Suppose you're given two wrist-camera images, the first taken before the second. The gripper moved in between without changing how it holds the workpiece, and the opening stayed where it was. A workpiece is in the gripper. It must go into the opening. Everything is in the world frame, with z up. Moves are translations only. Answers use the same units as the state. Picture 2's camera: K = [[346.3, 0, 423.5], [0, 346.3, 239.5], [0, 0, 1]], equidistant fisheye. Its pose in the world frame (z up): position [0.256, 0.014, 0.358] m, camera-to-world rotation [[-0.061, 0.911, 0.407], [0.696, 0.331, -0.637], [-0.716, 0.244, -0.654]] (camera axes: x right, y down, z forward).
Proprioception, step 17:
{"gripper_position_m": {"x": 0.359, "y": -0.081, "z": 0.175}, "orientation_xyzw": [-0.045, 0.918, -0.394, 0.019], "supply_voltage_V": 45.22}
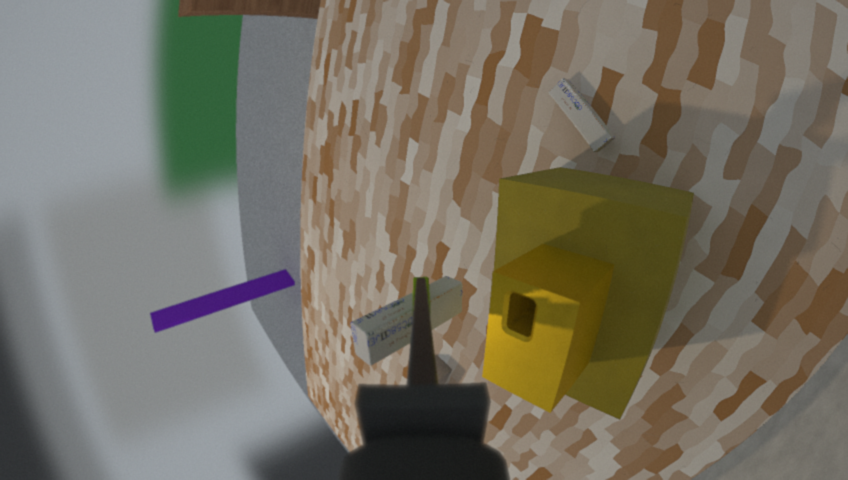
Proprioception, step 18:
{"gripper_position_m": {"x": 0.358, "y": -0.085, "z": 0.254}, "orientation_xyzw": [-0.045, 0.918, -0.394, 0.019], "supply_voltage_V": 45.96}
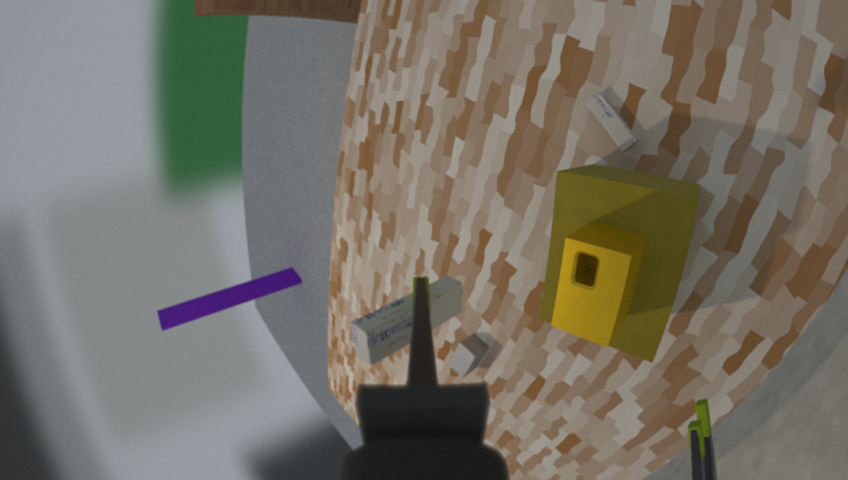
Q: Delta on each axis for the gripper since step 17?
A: {"x": -0.001, "y": -0.004, "z": 0.079}
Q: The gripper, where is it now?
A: {"x": 0.358, "y": -0.085, "z": 0.254}
